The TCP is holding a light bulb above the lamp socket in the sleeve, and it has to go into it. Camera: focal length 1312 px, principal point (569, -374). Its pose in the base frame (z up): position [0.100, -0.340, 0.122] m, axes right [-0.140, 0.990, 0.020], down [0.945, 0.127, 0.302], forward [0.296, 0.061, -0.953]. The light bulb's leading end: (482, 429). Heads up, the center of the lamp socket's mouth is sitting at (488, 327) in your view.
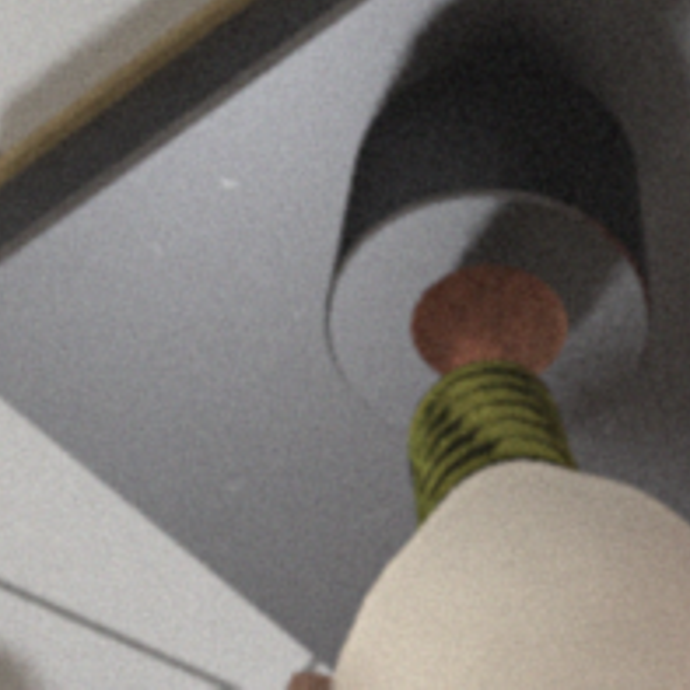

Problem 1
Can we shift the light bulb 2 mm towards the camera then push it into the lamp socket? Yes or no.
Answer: No. Tilt the light bulb's tail end 10.6 deg left and 14.3 deg away from the camera, pivoting on its leading end. Then make that move, and guide it straight in.
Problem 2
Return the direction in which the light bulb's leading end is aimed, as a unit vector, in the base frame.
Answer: [0.26, -0.16, -0.95]
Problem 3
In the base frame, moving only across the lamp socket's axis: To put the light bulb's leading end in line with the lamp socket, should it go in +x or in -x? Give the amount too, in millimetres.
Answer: 2 mm -x
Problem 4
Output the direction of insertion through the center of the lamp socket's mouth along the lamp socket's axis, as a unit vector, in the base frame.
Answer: [0.00, 0.00, -1.00]
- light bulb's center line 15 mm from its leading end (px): (517, 581)
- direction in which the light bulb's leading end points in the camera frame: [-0.22, -0.07, 0.97]
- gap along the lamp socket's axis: 8 mm
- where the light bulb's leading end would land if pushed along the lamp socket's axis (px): (487, 343)
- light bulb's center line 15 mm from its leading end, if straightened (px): (473, 631)
